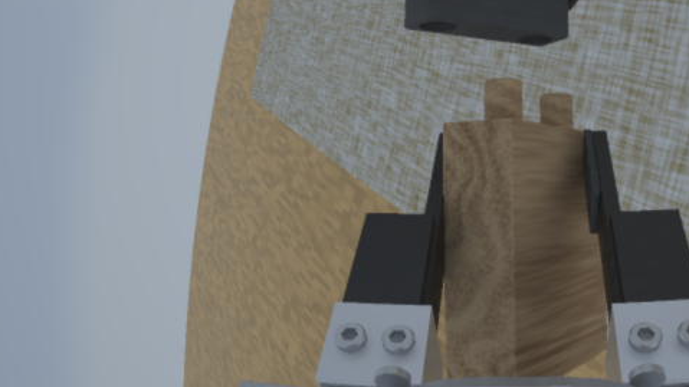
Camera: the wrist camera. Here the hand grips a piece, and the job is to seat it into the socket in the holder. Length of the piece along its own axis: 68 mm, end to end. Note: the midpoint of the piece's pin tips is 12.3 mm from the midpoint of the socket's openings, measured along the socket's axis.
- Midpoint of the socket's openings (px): (489, 33)
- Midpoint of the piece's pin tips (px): (531, 88)
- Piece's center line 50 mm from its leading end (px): (534, 296)
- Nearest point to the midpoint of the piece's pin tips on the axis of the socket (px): (489, 85)
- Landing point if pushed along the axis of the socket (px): (530, 38)
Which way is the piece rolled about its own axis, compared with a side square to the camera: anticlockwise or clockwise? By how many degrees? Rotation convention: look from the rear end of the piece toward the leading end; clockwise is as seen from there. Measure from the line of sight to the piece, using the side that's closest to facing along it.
Anticlockwise, 29 degrees
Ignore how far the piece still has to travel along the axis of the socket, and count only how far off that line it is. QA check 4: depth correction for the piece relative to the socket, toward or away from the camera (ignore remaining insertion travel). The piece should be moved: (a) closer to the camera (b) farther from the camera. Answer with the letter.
a
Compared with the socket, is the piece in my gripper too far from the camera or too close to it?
It's too far from the camera.
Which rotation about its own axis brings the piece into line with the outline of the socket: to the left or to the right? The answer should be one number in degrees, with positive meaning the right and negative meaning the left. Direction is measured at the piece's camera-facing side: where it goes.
-27
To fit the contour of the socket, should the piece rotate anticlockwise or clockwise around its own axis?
Anticlockwise
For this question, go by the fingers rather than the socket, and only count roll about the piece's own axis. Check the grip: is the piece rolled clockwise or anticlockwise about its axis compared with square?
Anticlockwise
